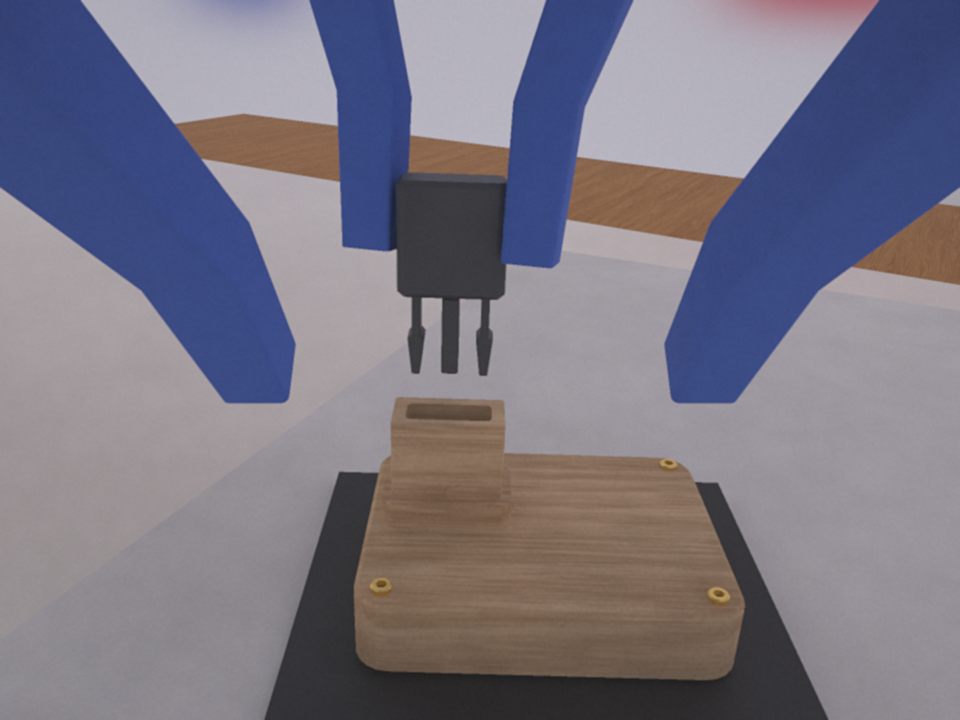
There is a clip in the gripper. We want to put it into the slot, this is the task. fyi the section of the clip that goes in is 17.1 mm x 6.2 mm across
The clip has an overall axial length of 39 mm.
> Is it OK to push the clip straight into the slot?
Yes. It's lined up and straight, so push it straight in.
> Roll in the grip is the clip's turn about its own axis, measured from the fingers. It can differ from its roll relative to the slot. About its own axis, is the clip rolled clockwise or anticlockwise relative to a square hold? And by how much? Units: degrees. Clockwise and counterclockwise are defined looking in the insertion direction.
Anticlockwise, 13.7 degrees
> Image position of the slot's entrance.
(449, 412)
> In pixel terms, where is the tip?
(449, 368)
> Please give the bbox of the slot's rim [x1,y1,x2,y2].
[404, 403, 491, 421]
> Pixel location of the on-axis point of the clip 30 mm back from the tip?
(452, 225)
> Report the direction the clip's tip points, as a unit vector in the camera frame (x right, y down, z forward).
[-0.03, 0.91, 0.41]
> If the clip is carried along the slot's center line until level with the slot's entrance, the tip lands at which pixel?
(449, 411)
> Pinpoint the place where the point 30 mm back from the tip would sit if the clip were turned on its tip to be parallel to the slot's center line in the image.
(452, 225)
